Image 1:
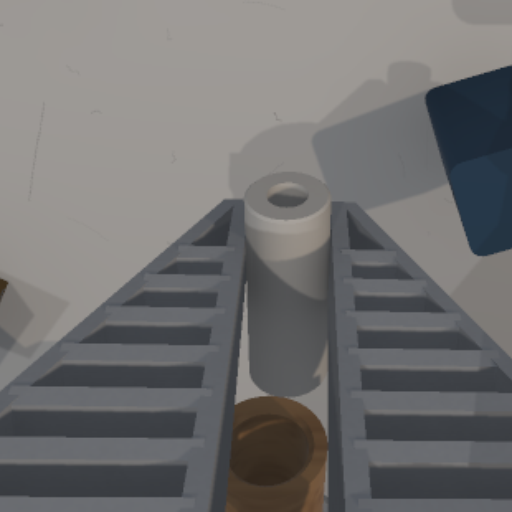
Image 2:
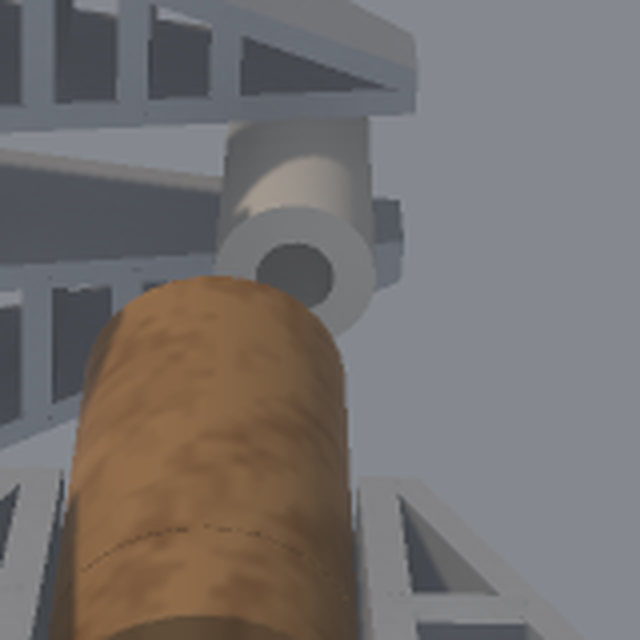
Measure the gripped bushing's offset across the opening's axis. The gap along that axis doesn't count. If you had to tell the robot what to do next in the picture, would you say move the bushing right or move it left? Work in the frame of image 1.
I'd say move it left.
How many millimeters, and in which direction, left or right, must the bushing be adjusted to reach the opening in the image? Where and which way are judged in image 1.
2.5 mm, left
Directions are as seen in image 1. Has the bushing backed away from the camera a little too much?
Yes
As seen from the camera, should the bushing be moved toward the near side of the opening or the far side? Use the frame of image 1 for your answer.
near
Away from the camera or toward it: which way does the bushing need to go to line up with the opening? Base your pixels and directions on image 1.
toward
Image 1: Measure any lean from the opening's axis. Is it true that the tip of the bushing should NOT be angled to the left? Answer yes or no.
no
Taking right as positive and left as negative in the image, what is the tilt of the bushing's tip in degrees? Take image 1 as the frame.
2°
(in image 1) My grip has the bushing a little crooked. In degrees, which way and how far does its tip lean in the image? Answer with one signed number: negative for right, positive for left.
-2°
